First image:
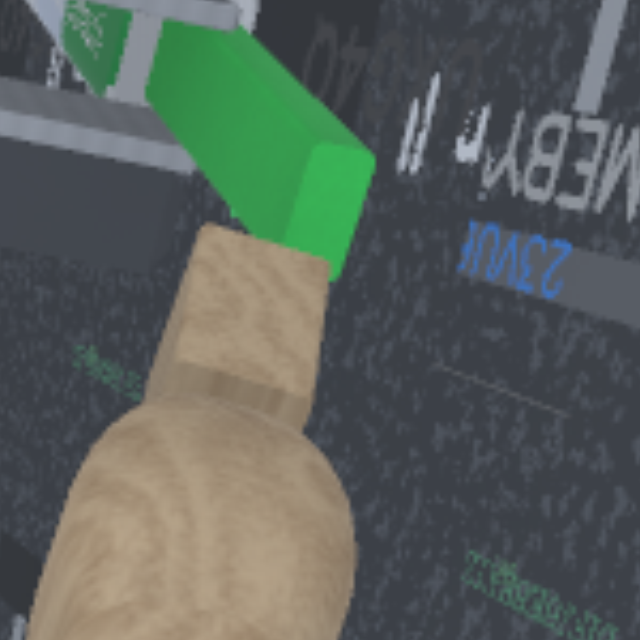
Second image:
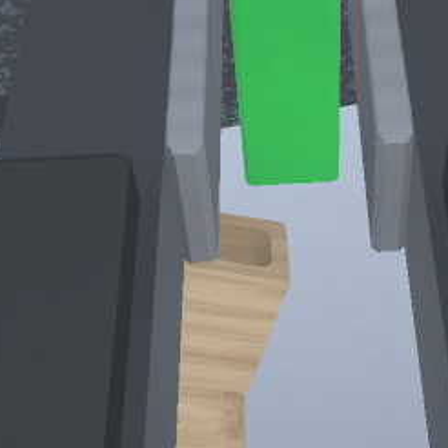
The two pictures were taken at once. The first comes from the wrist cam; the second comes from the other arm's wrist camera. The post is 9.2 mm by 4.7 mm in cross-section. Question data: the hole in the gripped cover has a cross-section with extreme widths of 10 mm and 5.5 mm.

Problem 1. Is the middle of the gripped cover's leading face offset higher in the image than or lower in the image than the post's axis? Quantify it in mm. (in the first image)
lower, 5.6 mm
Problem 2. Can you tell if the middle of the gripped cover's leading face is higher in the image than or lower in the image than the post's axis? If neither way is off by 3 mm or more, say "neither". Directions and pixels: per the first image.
lower
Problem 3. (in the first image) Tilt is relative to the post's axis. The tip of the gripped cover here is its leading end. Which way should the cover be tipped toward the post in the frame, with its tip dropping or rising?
dropping
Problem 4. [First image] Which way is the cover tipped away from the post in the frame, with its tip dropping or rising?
rising
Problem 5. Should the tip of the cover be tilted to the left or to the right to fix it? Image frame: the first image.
The tip should be tilted to the left.
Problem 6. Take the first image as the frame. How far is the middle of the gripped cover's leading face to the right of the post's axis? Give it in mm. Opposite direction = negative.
-7.0
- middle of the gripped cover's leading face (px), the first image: (237, 321)
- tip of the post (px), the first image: (325, 213)
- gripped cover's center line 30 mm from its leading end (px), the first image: (185, 614)
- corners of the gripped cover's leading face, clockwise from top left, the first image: (203, 218), (334, 259), (269, 417), (147, 380)
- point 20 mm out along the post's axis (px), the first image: (417, 317)
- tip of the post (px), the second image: (291, 164)
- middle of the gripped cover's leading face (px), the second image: (222, 240)
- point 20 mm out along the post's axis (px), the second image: (296, 270)
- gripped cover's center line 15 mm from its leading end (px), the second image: (185, 348)
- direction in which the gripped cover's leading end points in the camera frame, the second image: [0.31, -0.85, -0.43]
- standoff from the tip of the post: 4.5 mm
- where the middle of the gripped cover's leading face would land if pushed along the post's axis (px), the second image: (219, 215)
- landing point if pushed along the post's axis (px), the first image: (221, 298)
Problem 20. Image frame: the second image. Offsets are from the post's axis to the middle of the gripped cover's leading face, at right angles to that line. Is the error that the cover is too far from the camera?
No
